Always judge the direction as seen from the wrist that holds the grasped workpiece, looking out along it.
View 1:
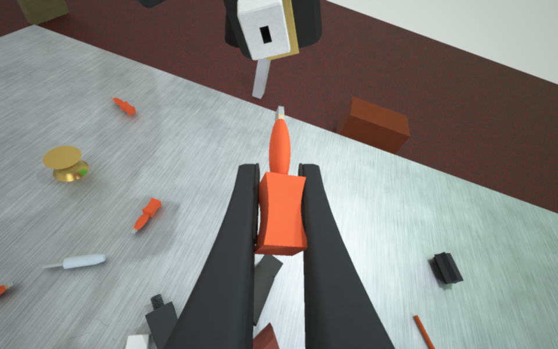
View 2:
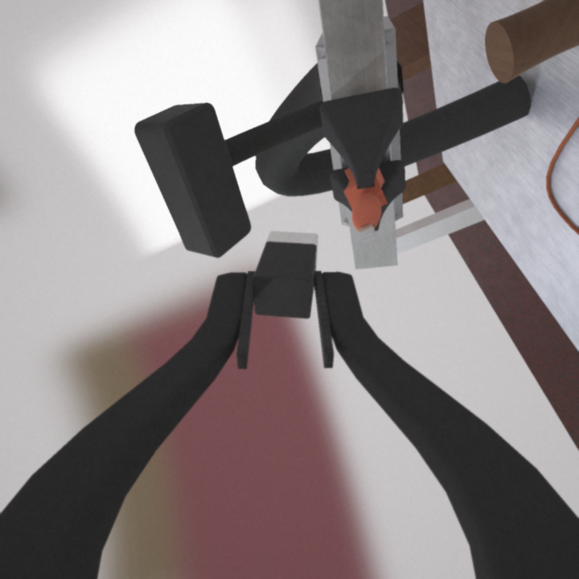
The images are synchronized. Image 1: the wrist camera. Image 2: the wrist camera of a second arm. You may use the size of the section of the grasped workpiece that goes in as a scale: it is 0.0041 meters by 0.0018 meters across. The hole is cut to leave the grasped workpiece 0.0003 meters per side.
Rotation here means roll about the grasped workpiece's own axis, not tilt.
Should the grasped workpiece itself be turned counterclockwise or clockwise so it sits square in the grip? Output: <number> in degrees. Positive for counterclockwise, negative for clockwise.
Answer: +17
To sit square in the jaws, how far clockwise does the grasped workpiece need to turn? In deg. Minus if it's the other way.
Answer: -17
